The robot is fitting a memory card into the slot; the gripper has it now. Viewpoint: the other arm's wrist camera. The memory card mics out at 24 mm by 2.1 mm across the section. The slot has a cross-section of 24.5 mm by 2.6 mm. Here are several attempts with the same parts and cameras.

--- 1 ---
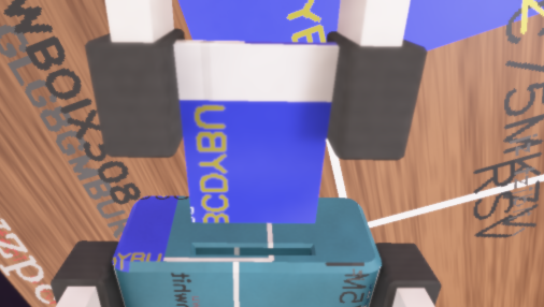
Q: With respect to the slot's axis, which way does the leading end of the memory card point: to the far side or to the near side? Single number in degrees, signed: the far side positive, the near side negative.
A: 0.0
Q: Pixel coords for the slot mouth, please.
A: (253, 249)
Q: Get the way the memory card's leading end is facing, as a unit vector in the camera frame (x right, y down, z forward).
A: [-0.02, 0.76, 0.65]

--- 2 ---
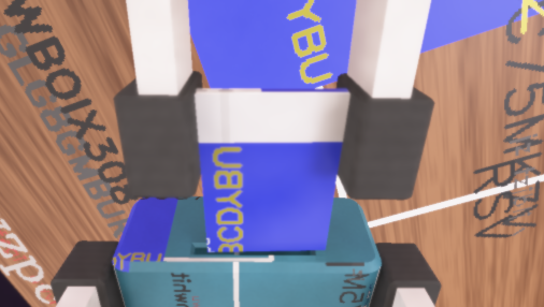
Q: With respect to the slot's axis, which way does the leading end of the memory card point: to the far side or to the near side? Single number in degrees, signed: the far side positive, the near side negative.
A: +0.3
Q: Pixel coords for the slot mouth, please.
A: (253, 249)
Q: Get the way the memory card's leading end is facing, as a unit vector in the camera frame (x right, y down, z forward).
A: [-0.01, 0.75, 0.66]

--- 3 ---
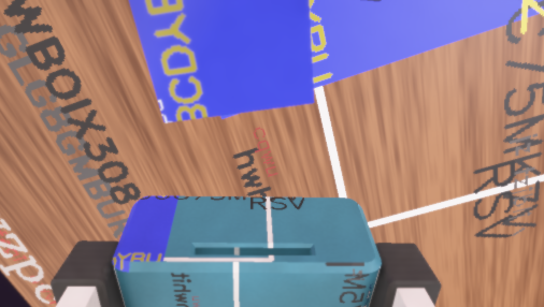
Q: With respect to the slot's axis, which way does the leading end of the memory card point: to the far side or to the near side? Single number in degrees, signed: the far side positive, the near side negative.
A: -1.2
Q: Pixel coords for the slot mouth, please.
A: (253, 249)
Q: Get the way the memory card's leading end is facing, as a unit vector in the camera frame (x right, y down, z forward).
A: [0.14, 0.76, 0.63]

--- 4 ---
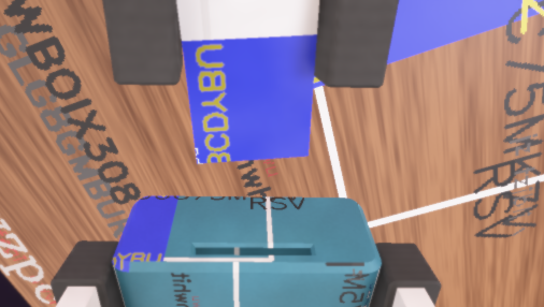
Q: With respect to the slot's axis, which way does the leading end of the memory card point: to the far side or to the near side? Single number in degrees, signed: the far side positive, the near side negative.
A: +0.2
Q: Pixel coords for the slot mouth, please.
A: (253, 249)
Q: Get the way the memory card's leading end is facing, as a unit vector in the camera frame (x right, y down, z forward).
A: [0.02, 0.75, 0.66]

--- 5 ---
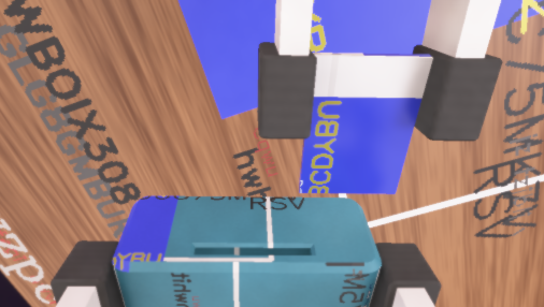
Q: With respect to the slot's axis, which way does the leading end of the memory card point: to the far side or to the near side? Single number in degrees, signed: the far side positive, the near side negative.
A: 0.0
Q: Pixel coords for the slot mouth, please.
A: (253, 249)
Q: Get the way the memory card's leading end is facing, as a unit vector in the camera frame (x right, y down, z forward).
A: [-0.02, 0.76, 0.65]

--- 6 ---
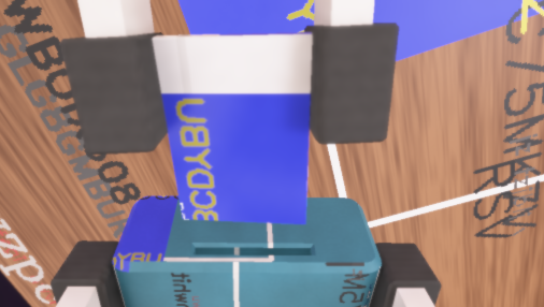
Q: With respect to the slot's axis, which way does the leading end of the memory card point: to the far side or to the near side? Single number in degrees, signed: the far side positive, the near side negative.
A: -4.1
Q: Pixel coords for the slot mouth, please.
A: (253, 249)
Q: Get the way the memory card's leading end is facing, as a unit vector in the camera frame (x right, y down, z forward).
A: [0.04, 0.80, 0.60]

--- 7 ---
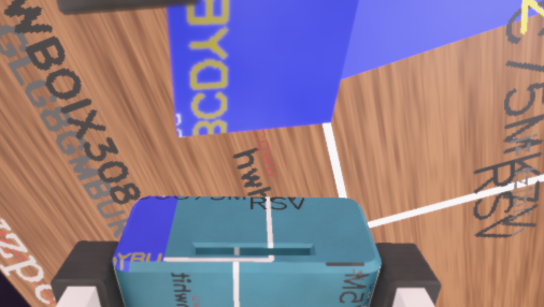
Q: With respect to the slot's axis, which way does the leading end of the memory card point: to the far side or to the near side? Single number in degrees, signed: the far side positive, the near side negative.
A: +7.8
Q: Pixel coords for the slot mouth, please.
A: (253, 249)
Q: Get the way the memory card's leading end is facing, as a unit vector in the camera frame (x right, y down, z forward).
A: [-0.07, 0.66, 0.75]

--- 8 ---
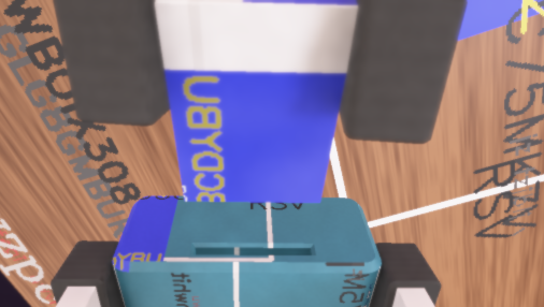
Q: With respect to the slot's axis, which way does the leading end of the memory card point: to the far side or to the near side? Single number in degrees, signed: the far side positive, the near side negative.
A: +10.6
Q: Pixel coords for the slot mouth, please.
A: (253, 249)
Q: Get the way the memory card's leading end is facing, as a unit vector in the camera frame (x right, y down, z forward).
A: [-0.02, 0.62, 0.78]
